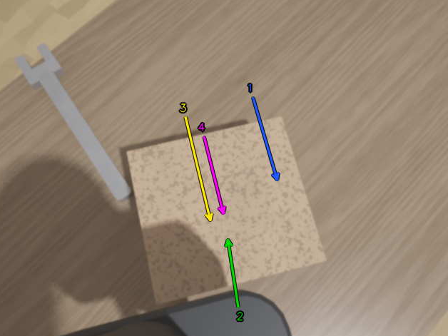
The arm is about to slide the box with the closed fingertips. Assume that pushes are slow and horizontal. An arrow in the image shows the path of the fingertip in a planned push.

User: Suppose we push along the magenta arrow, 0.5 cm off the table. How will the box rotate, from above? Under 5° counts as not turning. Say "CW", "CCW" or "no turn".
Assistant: no turn

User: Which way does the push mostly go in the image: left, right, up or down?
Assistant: down

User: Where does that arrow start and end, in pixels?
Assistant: From [204, 137] to [223, 213]
